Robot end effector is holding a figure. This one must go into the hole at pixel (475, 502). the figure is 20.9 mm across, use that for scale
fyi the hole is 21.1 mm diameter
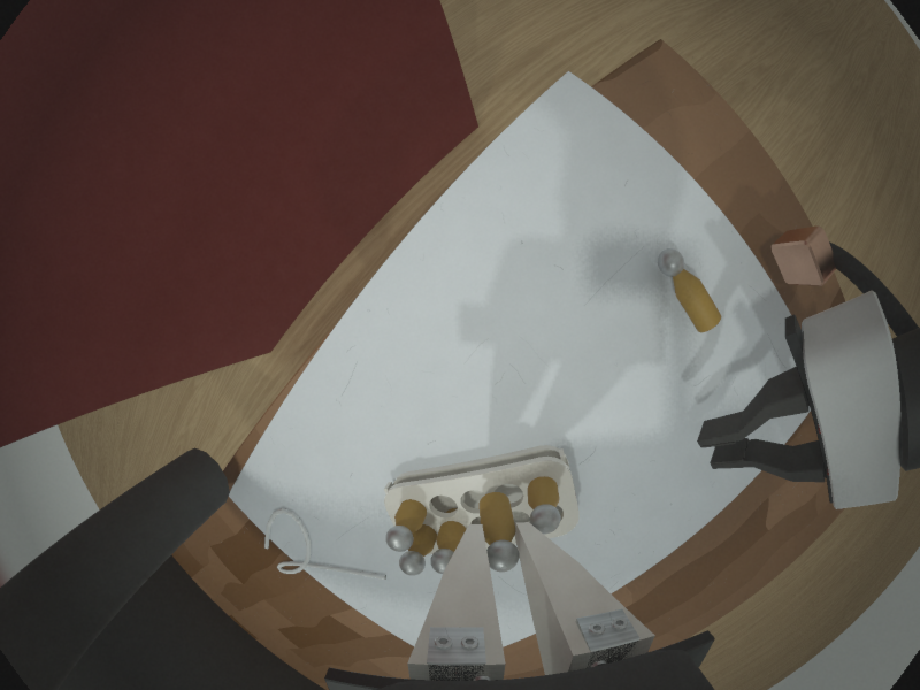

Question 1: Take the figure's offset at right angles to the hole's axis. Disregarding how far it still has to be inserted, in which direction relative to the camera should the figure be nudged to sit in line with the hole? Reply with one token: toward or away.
away
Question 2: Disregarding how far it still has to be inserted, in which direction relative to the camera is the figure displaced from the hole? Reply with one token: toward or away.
toward
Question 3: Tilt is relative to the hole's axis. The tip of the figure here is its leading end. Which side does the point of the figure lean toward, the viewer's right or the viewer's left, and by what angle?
The viewer's left, 9°
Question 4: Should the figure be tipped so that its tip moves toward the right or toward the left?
Its tip should move toward the right.
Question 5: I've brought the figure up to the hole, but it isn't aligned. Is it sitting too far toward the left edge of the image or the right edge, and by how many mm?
The right edge, 13.4 mm
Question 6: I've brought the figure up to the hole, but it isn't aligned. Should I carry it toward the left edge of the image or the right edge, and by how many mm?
The left edge, 13.4 mm
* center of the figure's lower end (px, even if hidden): [494, 503]
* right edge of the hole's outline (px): [489, 504]
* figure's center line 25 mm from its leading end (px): [497, 527]
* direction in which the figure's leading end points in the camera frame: [0.00, -0.18, 0.98]
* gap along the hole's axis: 9.5 mm
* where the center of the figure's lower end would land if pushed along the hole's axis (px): [495, 496]
